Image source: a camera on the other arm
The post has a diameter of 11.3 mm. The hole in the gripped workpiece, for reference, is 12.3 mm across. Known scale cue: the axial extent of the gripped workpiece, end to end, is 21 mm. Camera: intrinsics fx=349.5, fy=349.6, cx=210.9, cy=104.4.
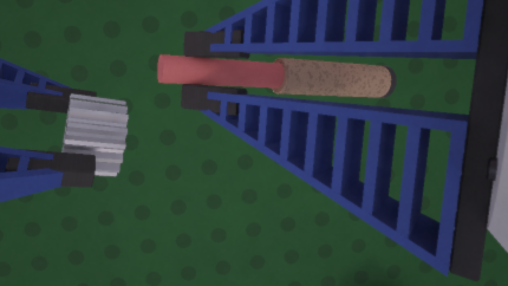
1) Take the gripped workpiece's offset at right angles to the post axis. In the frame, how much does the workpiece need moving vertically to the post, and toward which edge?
28.9 mm, toward the top edge

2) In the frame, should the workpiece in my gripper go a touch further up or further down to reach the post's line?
up

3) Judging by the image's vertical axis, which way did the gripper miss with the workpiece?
Down

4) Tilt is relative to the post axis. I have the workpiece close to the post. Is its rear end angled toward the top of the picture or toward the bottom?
Top

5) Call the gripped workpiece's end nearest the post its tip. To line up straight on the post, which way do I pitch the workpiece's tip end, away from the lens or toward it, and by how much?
Toward the lens, 3.0°

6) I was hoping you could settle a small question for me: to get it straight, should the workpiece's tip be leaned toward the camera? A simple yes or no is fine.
Yes

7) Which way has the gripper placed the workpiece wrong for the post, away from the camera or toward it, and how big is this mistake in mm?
Away from the camera, 13.2 mm.
